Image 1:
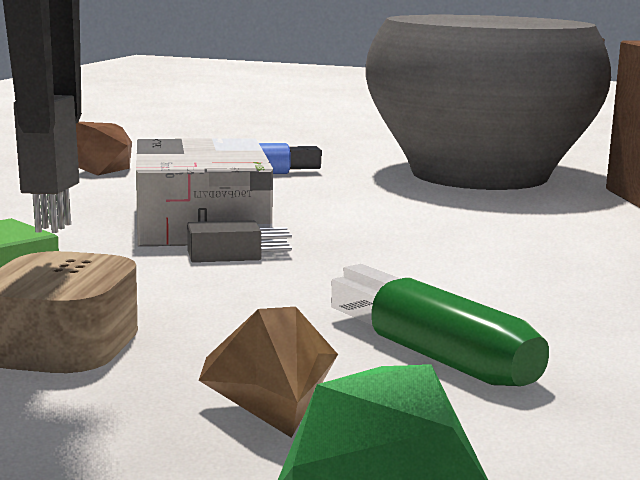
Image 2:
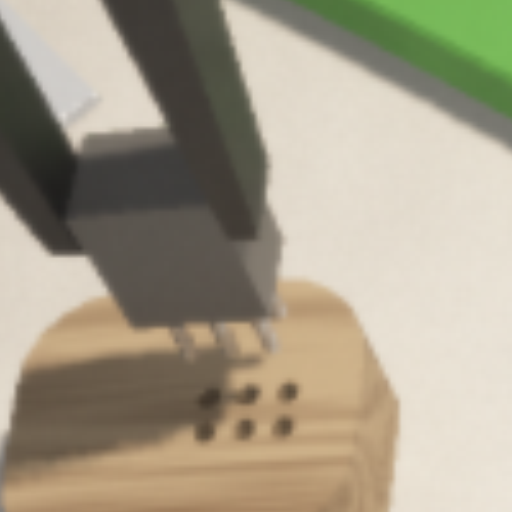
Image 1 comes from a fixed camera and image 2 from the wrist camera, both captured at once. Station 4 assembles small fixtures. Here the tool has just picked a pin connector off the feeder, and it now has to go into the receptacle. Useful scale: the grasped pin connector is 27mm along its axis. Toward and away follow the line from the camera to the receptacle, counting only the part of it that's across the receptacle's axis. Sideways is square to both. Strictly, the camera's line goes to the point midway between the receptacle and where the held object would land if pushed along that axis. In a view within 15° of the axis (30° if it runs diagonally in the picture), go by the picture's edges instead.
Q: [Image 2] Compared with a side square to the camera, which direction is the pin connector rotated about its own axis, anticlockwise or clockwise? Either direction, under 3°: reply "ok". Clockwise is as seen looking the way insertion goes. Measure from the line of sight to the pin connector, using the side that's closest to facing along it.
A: clockwise

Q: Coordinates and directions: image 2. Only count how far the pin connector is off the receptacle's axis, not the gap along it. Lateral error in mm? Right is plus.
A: 2.9 mm

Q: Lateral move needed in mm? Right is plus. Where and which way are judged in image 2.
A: -2.9 mm

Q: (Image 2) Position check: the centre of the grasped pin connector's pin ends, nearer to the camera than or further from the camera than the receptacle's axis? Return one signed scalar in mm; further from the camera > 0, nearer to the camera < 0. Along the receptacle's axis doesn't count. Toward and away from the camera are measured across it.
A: 2.9

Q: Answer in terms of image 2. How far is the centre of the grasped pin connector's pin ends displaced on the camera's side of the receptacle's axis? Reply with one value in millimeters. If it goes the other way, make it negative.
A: -2.9

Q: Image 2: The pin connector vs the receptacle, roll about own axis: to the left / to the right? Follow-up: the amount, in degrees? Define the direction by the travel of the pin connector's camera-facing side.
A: 0°
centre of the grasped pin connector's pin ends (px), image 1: (53, 228)
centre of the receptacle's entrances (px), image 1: (71, 265)
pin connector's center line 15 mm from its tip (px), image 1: (48, 156)
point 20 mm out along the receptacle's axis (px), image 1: (68, 171)
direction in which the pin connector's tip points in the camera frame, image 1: [0.01, 0.97, 0.25]
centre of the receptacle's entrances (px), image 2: (244, 411)
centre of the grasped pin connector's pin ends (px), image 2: (235, 333)
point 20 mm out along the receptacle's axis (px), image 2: (176, 310)
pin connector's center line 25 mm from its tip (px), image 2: (152, 180)
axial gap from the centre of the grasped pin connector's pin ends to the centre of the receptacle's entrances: 7.6 mm
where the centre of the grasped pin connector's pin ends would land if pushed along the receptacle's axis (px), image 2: (259, 371)
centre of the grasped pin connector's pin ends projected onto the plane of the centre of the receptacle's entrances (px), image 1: (55, 263)

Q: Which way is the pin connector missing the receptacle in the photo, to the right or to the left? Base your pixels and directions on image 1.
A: It's missing it to the left.

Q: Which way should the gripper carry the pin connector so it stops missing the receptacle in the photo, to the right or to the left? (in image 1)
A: It should carry it to the right.
